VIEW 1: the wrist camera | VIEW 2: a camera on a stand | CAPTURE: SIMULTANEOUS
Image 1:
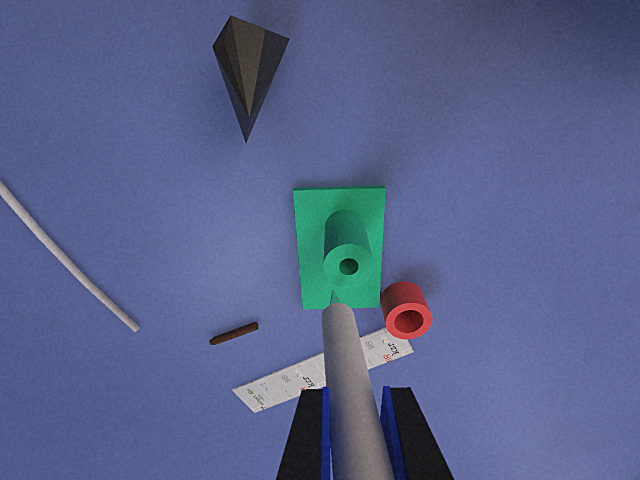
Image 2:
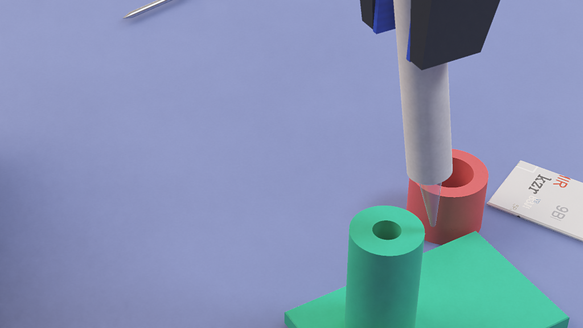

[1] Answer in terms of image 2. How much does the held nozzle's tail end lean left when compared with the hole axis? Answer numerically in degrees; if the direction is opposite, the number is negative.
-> 7
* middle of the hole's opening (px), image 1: [348, 266]
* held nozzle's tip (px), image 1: [333, 291]
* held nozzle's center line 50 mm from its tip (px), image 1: [351, 401]
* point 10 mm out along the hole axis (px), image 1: [350, 282]
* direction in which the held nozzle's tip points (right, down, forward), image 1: [-0.09, -0.36, 0.93]
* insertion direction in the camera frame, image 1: [-0.02, -0.46, 0.89]
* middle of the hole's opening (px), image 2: [386, 230]
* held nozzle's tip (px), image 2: [433, 225]
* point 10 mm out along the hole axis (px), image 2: [389, 198]
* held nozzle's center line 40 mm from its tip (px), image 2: [424, 87]
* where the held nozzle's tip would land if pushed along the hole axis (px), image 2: [432, 230]
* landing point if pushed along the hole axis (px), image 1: [333, 288]
